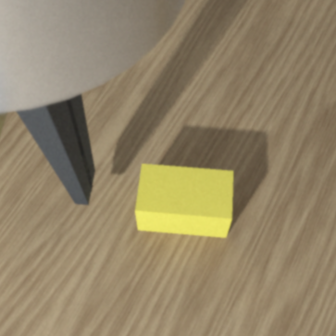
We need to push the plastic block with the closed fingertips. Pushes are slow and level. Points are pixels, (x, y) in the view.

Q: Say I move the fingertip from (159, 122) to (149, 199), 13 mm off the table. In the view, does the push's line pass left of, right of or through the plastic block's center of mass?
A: Left of it

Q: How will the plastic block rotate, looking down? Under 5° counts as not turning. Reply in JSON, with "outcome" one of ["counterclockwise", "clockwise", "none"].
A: {"outcome": "counterclockwise"}
